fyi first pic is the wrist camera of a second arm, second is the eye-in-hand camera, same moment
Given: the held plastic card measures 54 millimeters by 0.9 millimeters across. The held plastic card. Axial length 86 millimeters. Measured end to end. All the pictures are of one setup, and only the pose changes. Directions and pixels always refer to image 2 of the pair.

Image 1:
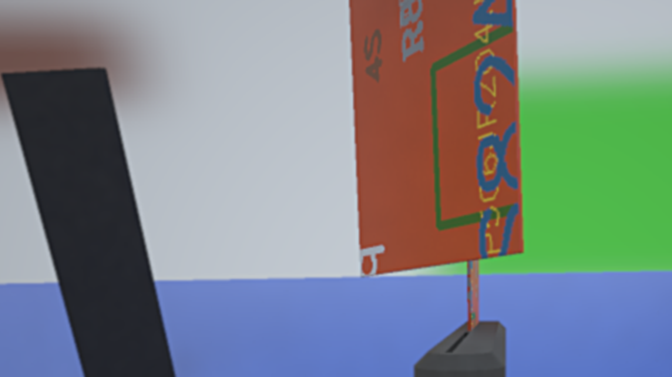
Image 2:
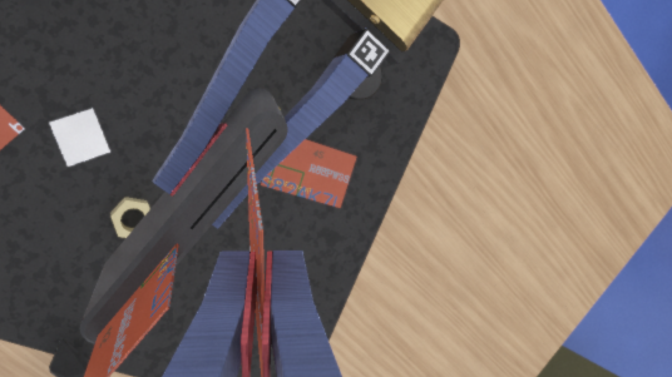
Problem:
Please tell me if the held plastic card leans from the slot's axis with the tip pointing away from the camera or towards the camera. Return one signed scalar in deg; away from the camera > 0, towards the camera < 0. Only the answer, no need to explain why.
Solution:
-3.4
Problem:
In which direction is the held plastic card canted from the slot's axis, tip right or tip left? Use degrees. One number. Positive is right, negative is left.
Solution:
+0.9
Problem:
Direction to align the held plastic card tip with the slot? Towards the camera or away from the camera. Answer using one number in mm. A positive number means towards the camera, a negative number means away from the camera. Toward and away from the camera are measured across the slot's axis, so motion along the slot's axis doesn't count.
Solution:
+2
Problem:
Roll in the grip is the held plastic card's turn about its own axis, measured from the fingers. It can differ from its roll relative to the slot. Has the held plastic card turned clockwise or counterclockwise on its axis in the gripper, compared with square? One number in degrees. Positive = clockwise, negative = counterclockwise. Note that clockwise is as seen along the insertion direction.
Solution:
+0.1
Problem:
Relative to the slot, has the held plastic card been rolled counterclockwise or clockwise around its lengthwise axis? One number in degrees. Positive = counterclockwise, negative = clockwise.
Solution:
+41.5
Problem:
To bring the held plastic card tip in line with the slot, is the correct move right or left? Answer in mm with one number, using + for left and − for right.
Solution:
+6
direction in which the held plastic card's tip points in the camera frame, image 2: [-0.14, -0.36, 0.92]

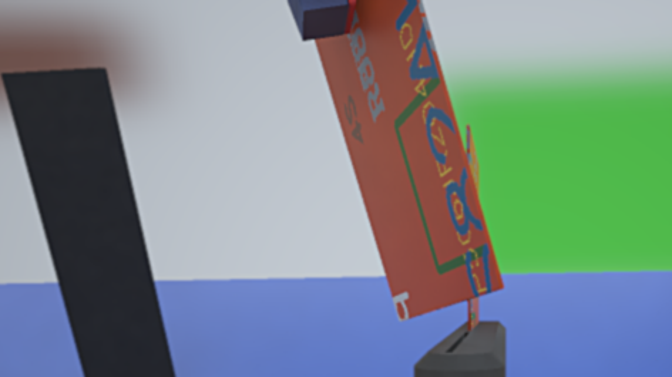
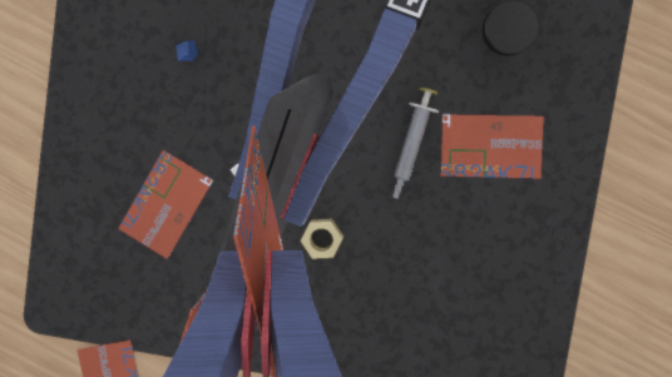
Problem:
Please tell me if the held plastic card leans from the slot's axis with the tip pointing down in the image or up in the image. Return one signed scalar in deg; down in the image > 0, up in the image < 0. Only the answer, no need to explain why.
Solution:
-5.9
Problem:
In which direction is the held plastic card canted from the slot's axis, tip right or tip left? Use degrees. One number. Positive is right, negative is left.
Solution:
-14.9
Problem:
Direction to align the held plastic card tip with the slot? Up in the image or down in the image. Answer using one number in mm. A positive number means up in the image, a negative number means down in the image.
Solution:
+5
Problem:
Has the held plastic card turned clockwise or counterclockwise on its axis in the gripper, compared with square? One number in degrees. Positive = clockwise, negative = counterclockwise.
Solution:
-10.8
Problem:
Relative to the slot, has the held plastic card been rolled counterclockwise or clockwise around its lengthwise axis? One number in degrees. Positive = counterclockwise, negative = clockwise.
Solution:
+29.2
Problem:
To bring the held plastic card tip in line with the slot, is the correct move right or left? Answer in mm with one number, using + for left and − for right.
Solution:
+2
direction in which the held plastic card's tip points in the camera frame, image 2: [-0.05, -0.38, 0.92]
